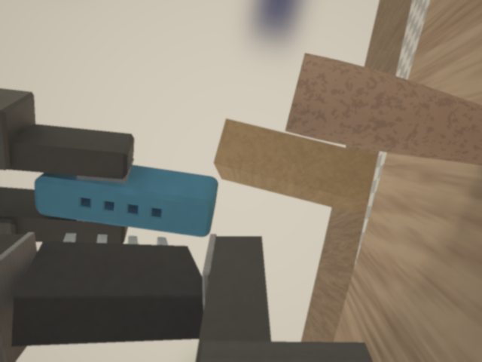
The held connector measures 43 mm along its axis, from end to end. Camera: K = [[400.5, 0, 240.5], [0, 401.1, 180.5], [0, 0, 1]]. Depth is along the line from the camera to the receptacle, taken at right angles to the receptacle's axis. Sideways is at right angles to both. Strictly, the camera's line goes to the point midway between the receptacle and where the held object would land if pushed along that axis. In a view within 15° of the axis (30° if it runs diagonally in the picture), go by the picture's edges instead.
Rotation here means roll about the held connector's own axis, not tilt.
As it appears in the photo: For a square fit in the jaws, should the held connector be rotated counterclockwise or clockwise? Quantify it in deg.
counterclockwise, 7.9°
